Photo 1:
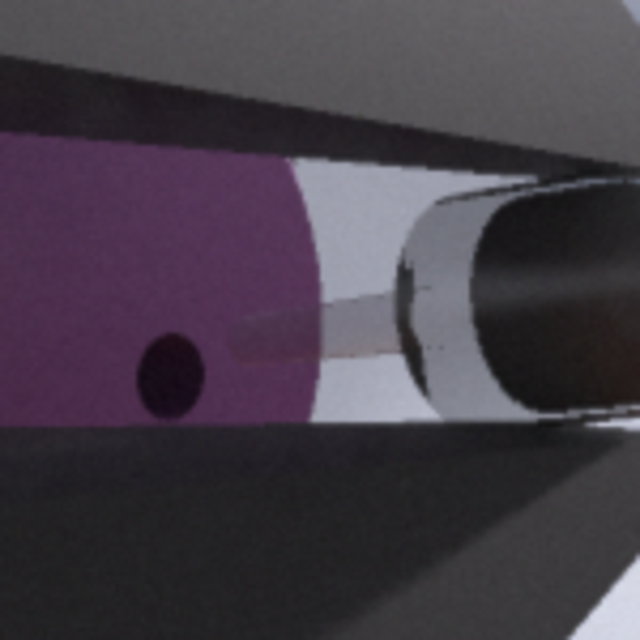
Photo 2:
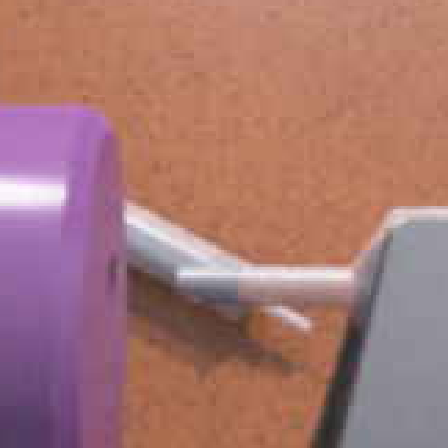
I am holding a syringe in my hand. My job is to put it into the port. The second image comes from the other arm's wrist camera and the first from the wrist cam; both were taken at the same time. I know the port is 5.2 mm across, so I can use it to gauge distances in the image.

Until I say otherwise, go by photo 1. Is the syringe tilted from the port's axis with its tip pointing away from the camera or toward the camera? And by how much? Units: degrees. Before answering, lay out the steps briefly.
If it were straight, the syringe would be seen about 45° from end-on
It's seen about 45° from end-on
Its tail end leans 45 - 45 = 0°
So: 0°
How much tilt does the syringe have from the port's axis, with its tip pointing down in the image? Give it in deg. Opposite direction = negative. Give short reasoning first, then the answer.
Tip at x=245, y=341
20 mm back along its center line: x=519, y=306
If it were straight, that would be at x=521, y=356
The difference has a component of 48.9 px up in the image
At about 18.78 px/mm, that's 48.9 / 18.78 = 2.6 mm
Its tail end leans asin(2.6 / 20) = 7° that way, so its tip points down in the image
So: 7
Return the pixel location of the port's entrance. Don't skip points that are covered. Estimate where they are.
x=171, y=377
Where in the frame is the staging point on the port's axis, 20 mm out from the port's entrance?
x=434, y=394
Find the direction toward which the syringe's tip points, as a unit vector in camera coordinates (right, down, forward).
[-0.87, 0.11, 0.49]
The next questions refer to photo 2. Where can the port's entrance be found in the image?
x=112, y=283
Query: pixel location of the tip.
x=180, y=284
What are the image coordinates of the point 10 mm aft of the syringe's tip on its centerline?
x=301, y=287
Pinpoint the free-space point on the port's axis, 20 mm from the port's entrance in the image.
x=351, y=290
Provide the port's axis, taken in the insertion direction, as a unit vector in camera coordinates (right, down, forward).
[-0.99, -0.03, 0.12]
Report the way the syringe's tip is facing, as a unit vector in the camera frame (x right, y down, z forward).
[-0.97, -0.03, 0.24]
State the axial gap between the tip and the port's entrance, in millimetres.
5.9 mm
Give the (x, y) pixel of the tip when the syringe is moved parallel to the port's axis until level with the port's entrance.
x=109, y=282
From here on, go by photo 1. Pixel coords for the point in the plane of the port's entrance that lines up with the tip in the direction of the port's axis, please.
x=172, y=337
